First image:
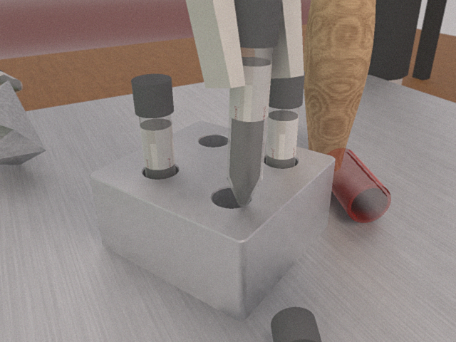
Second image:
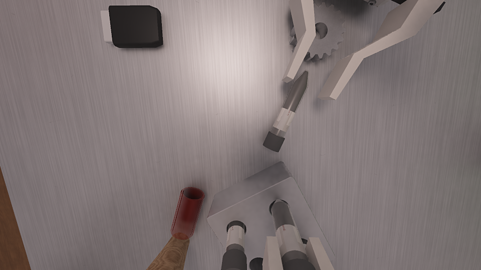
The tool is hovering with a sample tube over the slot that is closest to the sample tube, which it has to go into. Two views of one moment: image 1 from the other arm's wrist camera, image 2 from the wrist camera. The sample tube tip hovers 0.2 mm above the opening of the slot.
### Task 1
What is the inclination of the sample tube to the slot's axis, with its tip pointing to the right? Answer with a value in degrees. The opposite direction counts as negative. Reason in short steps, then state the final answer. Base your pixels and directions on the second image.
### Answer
Tip at x=278, y=200
50 mm back along its center line: x=293, y=258
If it were straight, that would be at x=298, y=259
The difference has a component of 4.7 px to the left
At about 2.15 px/mm, that's 4.7 / 2.15 = 2.2 mm
Its back end leans asin(2.2 / 50) = 3° that way, so its tip points to the right
Final answer: 3

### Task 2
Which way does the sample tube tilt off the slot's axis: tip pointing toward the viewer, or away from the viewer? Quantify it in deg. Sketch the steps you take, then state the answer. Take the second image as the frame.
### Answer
Tip at x=278, y=200
50 mm back along its center line: x=293, y=258
If it were straight, that would be at x=298, y=259
The difference has a component of 2.0 px toward the viewer
At about 1.85 px/mm, that's 2.0 / 1.85 = 1.1 mm
Its back end leans asin(1.1 / 50) = 1° that way, so its tip points away from the viewer
Final answer: away, 1°

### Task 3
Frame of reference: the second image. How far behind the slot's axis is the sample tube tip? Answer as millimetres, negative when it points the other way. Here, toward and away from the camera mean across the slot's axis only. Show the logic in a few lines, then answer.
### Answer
The second image: tip at x=278, y=200, slot at x=279, y=209
The first image: tip at x=242, y=204, slot at x=231, y=196
Let g be the gap along the axis, d the offset away from the second image's camera, and s the offset to the right in the second image
s ≈ 1.2 mm
In the second image it looks -5.6 mm out along the axis: 0.56 g + 0.83 d - 0.01 s = -5.6
In the first image it looks -2.9 mm out along the axis: 0.85 g + 0.38 d - 0.38 s = -2.9
Solving: g = 0.2 mm, d = -6.9 mm
Final answer: -6.9
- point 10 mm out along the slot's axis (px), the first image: x=231, y=173
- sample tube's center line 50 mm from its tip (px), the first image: x=250, y=68
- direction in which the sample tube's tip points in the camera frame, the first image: [-0.03, 0.88, 0.46]
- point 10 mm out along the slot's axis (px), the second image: x=282, y=217
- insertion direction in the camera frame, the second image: [0.02, -0.17, 0.98]
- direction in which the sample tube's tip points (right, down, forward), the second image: [0.07, -0.17, 0.98]
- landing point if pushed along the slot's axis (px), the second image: x=278, y=200
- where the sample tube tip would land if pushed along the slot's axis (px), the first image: x=242, y=205

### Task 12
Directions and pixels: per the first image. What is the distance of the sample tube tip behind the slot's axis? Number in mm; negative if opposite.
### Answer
-5.7

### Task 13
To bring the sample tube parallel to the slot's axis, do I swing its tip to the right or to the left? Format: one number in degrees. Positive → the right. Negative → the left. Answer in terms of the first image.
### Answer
3
